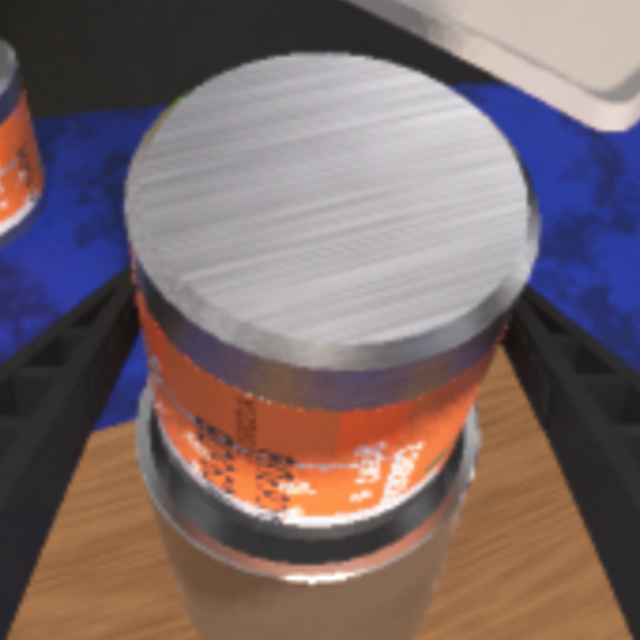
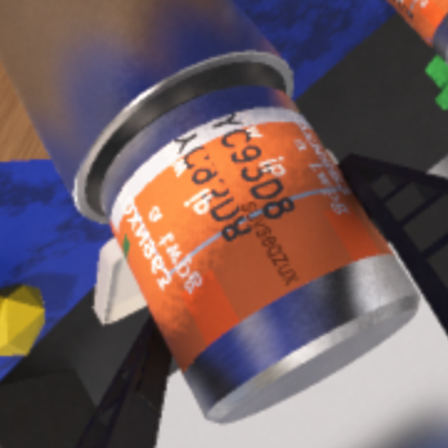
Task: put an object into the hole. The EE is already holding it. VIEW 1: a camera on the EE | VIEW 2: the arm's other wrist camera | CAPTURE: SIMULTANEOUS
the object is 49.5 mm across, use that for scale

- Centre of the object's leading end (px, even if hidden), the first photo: (307, 403)
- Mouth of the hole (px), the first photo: (307, 419)
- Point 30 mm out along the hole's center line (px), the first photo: (308, 306)
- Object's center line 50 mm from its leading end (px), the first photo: (333, 207)
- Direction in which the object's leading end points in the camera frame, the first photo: [-0.10, 0.57, 0.81]
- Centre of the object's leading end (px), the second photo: (198, 156)
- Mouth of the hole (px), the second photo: (189, 146)
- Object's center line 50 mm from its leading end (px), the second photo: (307, 347)
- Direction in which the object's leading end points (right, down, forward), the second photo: [-0.48, -0.82, 0.31]
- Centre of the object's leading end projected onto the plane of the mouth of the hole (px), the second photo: (193, 148)
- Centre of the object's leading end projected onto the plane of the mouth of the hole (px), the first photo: (307, 411)
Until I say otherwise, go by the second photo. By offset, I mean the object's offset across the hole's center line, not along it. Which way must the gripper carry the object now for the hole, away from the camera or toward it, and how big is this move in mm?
Toward the camera, 1.5 mm.
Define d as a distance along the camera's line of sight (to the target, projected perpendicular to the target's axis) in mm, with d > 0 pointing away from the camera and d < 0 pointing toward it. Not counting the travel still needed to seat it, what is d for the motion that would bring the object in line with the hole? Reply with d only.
-1.5
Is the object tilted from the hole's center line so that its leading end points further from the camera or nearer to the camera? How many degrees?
Further, 4°
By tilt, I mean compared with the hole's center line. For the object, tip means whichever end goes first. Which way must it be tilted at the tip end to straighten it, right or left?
left
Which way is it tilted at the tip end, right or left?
right
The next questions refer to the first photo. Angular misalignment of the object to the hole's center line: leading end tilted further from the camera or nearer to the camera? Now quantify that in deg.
Further, 5°
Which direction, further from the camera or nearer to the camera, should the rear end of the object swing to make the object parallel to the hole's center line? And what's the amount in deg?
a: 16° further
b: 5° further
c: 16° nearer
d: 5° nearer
b
